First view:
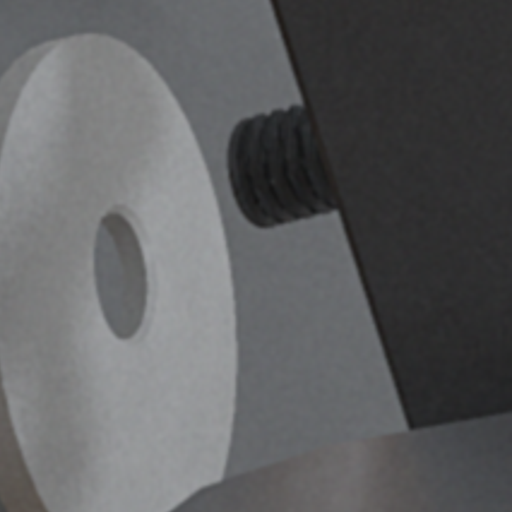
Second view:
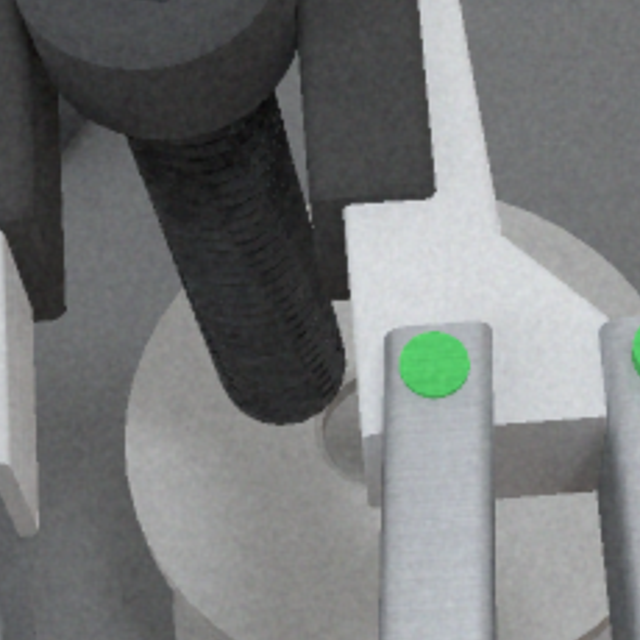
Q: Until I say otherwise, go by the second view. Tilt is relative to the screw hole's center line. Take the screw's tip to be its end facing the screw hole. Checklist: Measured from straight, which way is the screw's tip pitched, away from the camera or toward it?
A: The tip is pitched 4° away from the camera.

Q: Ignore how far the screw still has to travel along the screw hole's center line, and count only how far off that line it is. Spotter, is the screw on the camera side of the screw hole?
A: Yes

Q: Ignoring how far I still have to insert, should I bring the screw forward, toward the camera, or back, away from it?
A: I should bring it back.

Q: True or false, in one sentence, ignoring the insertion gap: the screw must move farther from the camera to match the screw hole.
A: True, it must move farther from the camera.

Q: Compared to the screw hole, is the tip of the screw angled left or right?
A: Right.

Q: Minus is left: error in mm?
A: -9.4 mm

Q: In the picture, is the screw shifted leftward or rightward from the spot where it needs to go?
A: It's shifted leftward.

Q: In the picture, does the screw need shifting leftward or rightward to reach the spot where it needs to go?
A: It needs shifting rightward.
